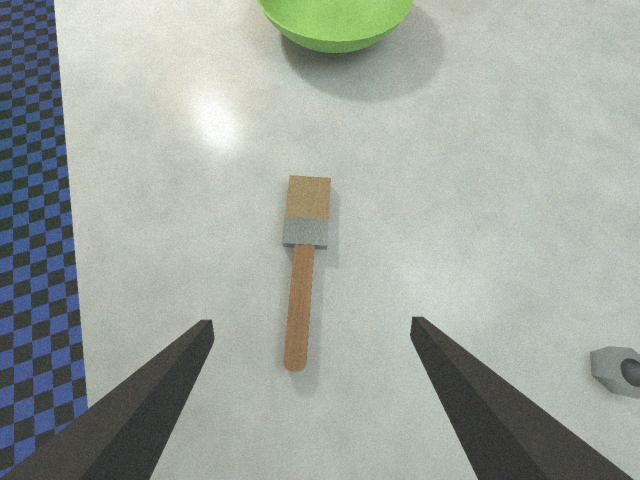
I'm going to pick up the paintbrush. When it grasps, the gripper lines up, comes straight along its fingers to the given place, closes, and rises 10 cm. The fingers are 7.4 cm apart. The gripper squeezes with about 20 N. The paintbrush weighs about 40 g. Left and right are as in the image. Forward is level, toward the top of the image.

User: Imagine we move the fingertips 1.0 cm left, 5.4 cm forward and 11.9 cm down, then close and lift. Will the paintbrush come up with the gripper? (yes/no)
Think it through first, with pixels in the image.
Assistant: Open fingertips: (260, 262) and (344, 261)
Their height above the table: 1.2 cm
Way in: clear.
The fingers overlap it by 0.4 cm from their tips.
Width at the pads: 1.8 cm
Once gripped, the pads press on it about 5° from head-on.
Weight: about 40 g
Center of mass: (304, 247)
The pads can hold that.
Answer: yes

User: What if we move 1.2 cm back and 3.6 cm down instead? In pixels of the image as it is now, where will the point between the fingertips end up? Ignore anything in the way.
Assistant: (313, 353)

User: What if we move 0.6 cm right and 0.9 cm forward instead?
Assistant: (329, 301)
